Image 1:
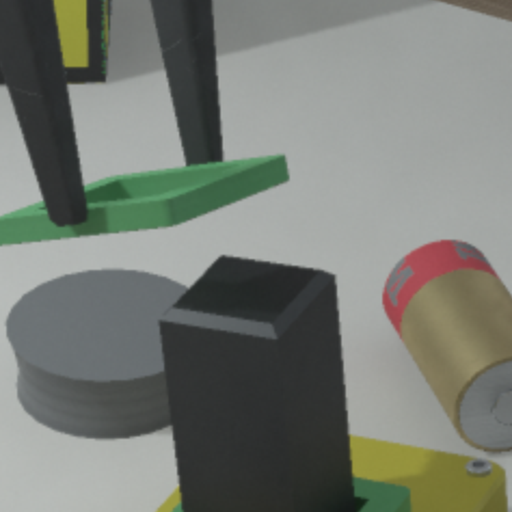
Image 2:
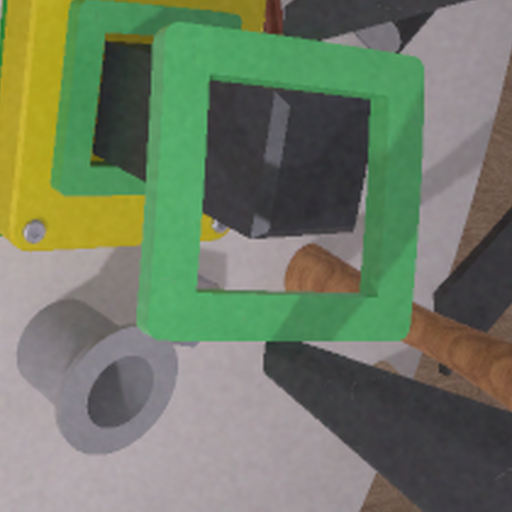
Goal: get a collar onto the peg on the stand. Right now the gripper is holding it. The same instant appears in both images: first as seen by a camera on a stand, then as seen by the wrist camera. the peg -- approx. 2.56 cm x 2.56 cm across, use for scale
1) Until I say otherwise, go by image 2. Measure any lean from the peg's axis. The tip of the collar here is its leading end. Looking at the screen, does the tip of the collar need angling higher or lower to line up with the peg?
Higher
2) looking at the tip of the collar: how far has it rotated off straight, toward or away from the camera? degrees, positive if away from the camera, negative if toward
+18°
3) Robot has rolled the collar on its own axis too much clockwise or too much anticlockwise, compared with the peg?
clockwise
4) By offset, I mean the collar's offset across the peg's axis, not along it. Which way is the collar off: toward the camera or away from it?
Toward the camera, 21 mm.
